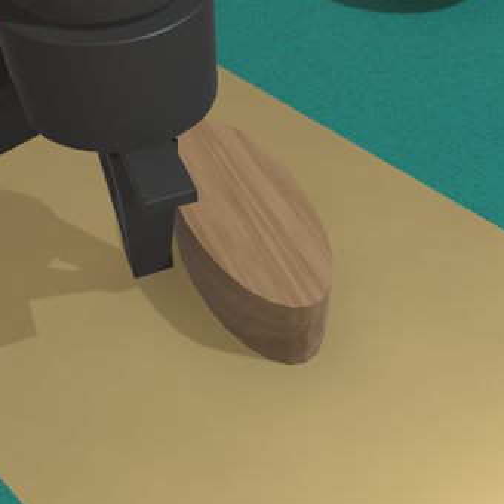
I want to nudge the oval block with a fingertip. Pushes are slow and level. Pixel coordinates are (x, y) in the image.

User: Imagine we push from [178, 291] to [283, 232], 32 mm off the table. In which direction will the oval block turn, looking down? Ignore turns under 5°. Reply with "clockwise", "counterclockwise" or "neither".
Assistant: counterclockwise
